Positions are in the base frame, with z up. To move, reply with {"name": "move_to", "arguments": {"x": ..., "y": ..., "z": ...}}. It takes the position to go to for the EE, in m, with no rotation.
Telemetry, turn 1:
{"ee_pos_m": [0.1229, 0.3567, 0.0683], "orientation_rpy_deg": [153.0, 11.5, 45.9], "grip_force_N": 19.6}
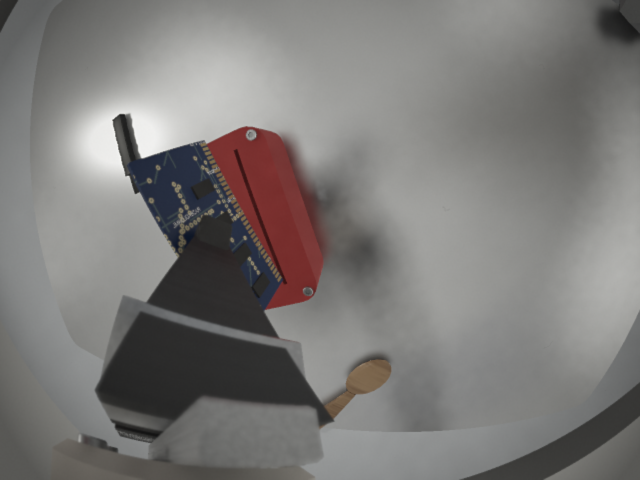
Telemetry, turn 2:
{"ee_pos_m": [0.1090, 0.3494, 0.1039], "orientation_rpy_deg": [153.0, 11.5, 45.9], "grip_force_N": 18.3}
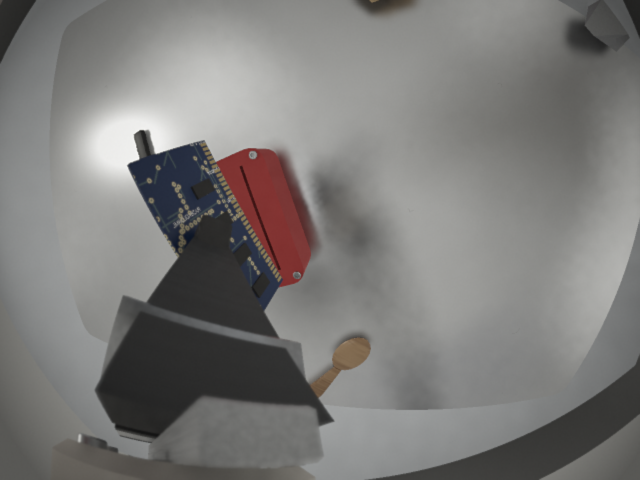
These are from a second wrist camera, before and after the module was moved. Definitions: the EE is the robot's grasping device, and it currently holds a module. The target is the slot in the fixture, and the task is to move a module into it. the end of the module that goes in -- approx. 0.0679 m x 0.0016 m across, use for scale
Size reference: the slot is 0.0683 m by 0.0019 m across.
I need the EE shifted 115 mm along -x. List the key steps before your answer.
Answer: Now at [0.1090, 0.3494, 0.1039]
Move by [-0.1150, 0.0000, 0.0000]
x: 0.1090 - 0.1150 = -0.0060
y: 0.3494 + 0.0000 = 0.3494
z: 0.1039 + 0.0000 = 0.1039
=> {"name": "move_to", "arguments": {"x": -0.0060, "y": 0.3494, "z": 0.1039}}
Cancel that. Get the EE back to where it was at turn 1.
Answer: {"name": "move_to", "arguments": {"x": 0.1229, "y": 0.3567, "z": 0.0683}}
